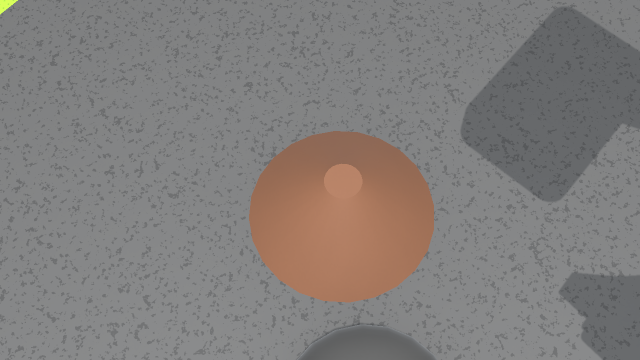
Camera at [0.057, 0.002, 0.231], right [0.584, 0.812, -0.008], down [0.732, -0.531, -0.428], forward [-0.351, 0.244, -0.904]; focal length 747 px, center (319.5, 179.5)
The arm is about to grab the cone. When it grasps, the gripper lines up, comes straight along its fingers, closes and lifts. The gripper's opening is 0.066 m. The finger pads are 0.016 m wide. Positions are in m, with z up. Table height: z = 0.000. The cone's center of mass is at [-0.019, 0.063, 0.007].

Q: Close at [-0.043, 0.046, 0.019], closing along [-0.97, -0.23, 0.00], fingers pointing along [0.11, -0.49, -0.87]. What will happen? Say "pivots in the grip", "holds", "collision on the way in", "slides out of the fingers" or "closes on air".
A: collision on the way in

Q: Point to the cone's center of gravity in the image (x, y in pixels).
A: [342, 203]
